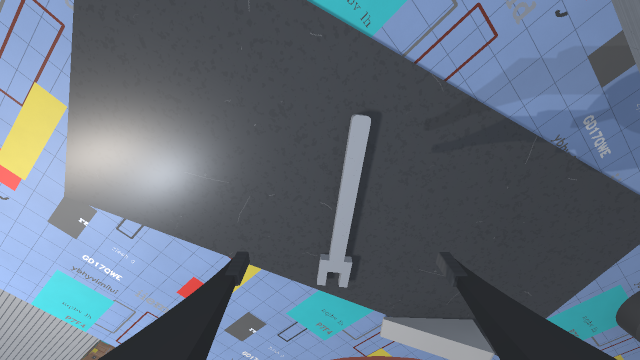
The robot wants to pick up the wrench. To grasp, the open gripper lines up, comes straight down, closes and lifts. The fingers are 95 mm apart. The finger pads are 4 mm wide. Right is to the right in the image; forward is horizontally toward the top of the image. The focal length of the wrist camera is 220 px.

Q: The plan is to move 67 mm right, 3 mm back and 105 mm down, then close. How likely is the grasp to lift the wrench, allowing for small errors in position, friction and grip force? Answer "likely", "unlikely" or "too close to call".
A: unlikely

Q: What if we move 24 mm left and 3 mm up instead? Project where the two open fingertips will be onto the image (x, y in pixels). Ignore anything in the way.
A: [200, 260] and [391, 261]

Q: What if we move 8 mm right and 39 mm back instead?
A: [271, 310] and [436, 311]

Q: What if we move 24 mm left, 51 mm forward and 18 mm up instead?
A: [149, 175] and [419, 175]
